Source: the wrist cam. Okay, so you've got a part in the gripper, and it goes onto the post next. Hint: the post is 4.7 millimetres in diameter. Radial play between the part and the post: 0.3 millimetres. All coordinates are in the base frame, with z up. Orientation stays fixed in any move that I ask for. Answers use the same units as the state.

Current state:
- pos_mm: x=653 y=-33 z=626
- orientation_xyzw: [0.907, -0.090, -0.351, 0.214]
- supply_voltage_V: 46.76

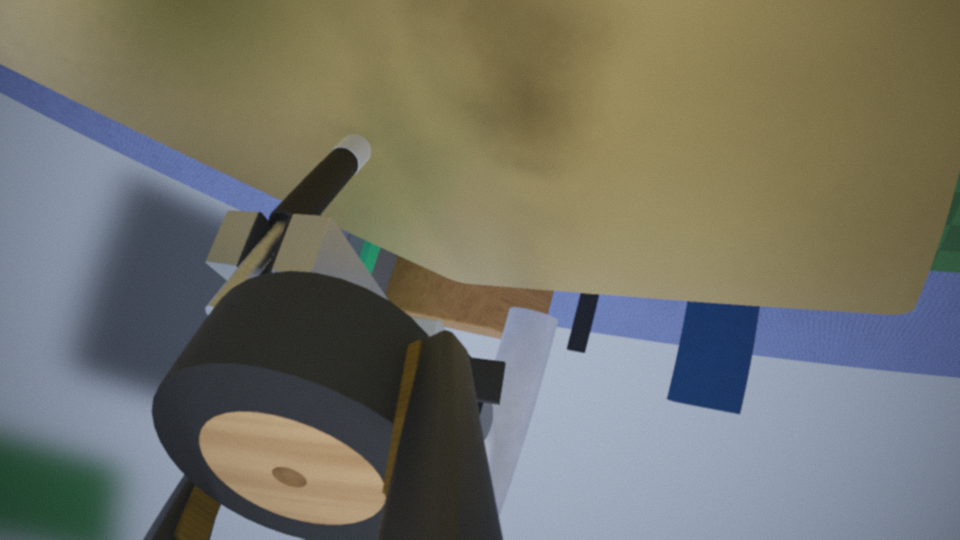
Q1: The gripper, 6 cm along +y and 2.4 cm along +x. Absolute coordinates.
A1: x=677 y=27 z=626
